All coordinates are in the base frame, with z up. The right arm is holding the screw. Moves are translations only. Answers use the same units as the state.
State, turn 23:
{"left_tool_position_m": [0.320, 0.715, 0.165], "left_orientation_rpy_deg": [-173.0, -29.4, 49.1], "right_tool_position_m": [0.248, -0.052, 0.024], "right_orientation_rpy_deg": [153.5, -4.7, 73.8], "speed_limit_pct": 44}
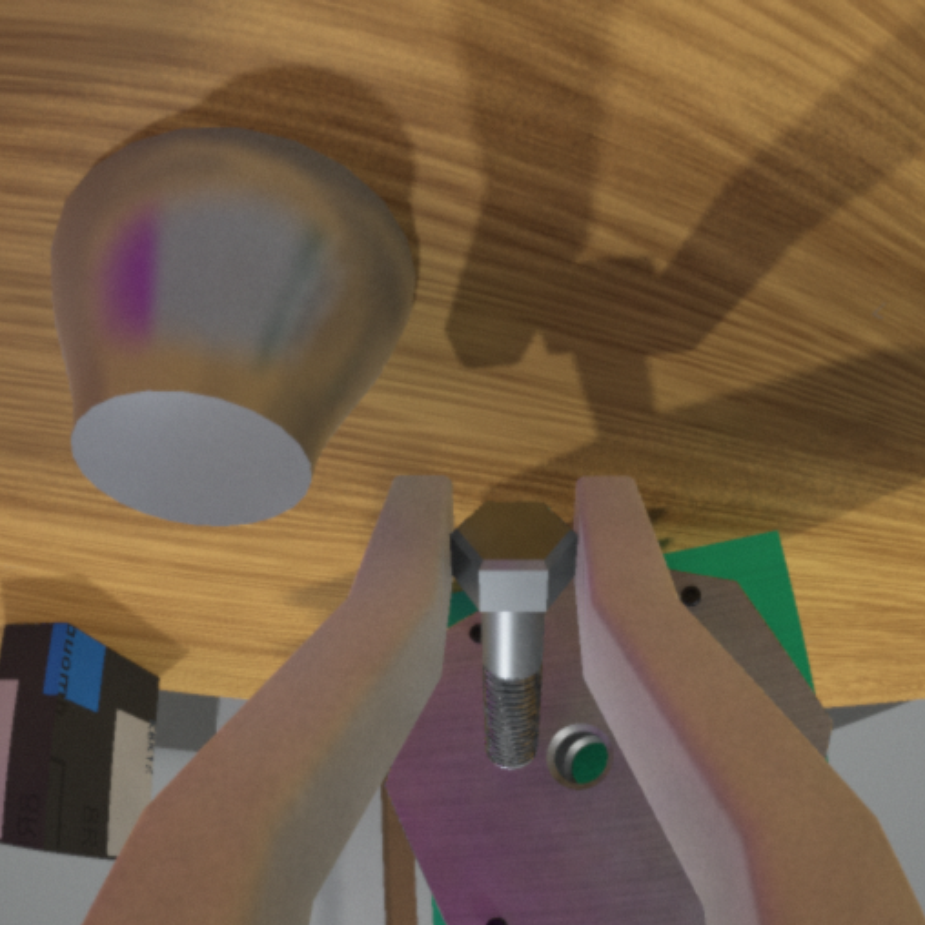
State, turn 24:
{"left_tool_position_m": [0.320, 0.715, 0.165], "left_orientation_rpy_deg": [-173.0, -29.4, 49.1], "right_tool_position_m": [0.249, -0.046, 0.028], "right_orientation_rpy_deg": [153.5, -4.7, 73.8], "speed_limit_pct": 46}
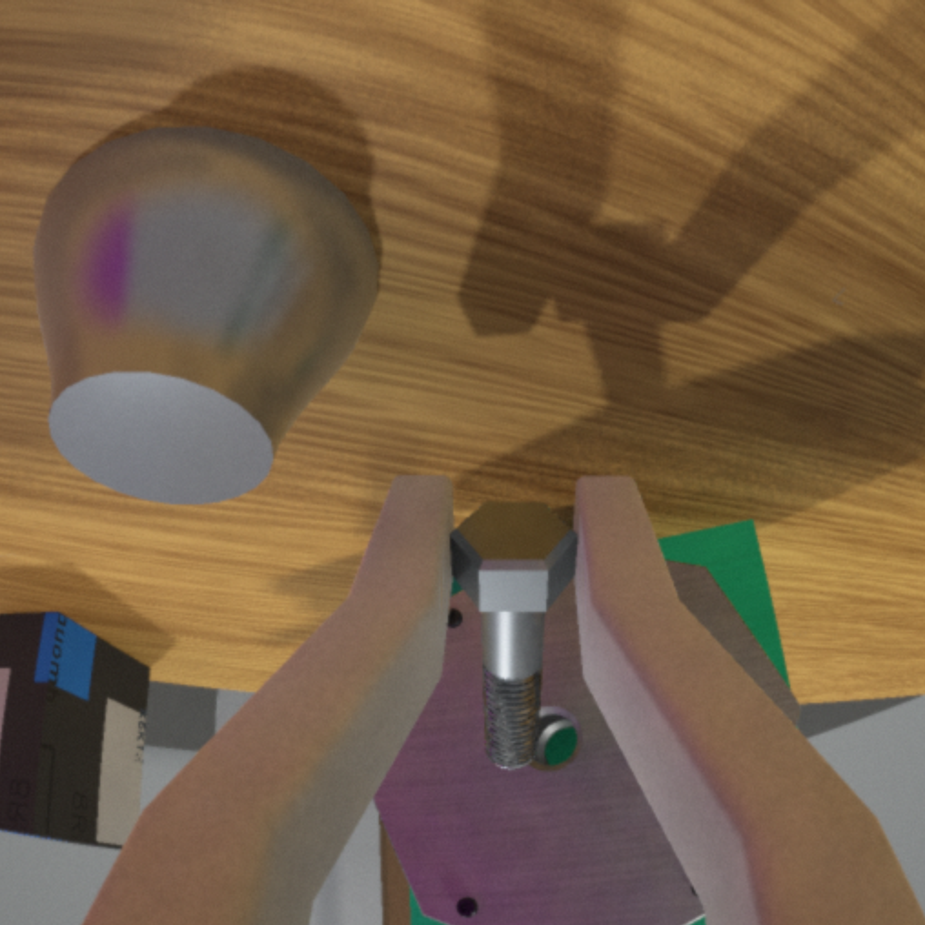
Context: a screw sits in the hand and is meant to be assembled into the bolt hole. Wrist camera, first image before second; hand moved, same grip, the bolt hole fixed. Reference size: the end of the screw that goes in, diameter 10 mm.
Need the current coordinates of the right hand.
[0.249, -0.046, 0.028]

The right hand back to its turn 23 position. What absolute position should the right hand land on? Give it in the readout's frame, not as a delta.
[0.248, -0.052, 0.024]
